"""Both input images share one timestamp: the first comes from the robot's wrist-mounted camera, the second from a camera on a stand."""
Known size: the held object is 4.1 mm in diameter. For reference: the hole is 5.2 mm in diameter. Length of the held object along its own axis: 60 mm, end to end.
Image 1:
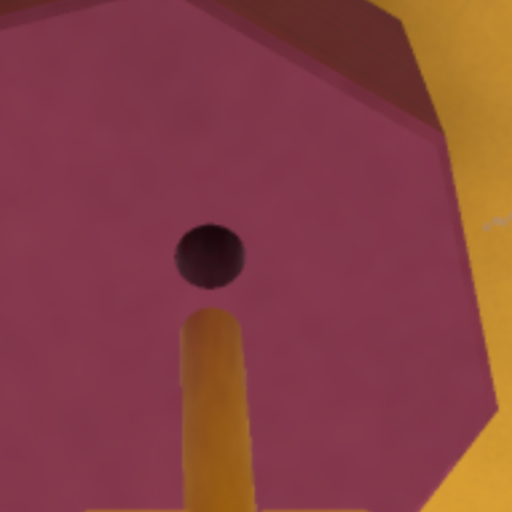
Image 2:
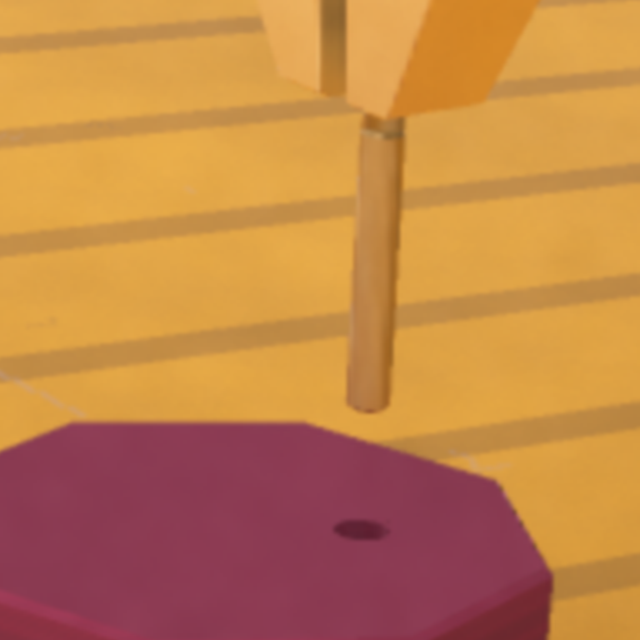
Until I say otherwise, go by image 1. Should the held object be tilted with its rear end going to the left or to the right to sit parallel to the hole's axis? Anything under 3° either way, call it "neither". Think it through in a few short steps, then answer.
Leading end at [211, 331]
20 mm back along its center line: [218, 488]
If it were straight, that would be at [218, 485]
The difference has a component of 0.5 px to the left
At about 17.14 px/mm, that's 0.5 / 17.14 = 0.0 mm
Its rear end leans asin(0.0 / 20) = 0° that way
Answer: neither

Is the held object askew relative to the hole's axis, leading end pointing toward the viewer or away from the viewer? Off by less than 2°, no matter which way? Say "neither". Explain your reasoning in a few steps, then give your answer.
If it were straight, the held object would be seen about 27° from end-on
It's seen about 27° from end-on
Its rear end leans 27 - 27 = 0°
Answer: neither
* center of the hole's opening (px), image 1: [210, 256]
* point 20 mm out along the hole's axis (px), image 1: [217, 385]
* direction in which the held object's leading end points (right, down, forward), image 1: [0.00, -0.50, 0.87]
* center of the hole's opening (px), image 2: [361, 530]
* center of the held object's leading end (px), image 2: [367, 406]
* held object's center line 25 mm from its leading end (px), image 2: [381, 149]
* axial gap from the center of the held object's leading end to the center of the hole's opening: 12.4 mm
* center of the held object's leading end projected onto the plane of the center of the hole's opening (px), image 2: [359, 529]
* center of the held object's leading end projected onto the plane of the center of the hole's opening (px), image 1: [207, 257]
